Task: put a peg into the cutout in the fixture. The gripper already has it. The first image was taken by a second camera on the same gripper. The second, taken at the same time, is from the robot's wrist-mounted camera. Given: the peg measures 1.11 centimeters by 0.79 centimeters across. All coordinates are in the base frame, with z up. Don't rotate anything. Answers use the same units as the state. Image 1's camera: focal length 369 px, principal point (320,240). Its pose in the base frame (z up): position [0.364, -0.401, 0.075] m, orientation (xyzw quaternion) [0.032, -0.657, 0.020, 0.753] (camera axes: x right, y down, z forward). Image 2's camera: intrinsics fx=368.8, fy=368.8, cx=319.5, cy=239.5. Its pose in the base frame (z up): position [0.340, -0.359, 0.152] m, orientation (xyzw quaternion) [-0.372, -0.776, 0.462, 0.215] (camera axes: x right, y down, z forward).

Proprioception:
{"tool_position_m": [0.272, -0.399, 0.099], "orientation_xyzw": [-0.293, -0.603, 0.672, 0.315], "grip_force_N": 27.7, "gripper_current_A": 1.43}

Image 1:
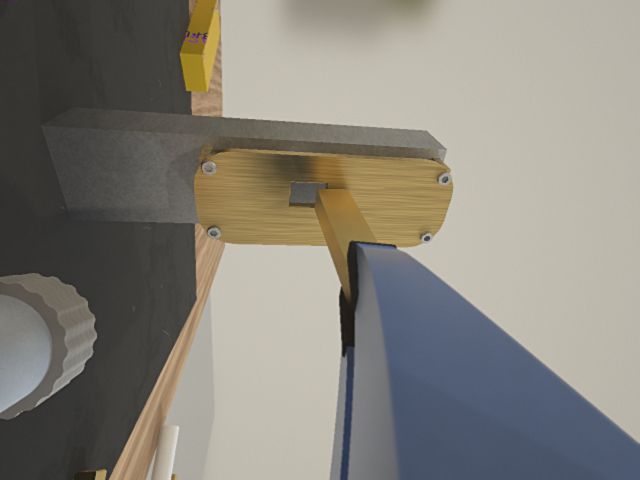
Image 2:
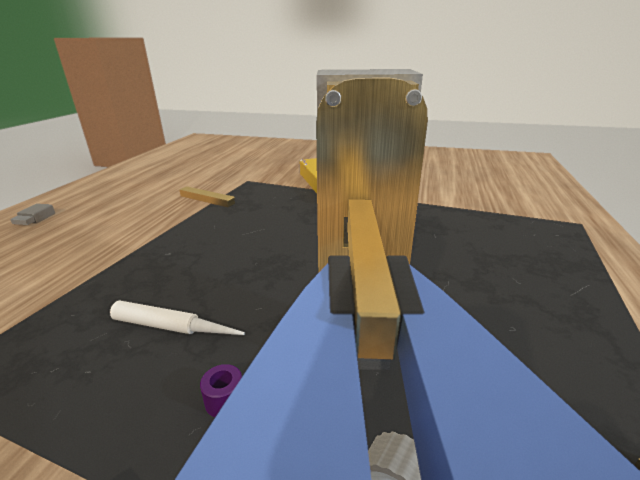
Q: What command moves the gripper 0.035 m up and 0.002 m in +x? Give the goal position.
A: [0.274, -0.399, 0.134]

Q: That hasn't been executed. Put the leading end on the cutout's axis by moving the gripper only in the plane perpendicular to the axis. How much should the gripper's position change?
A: [0.000, -0.001, -0.008]

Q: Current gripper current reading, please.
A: 1.43 A
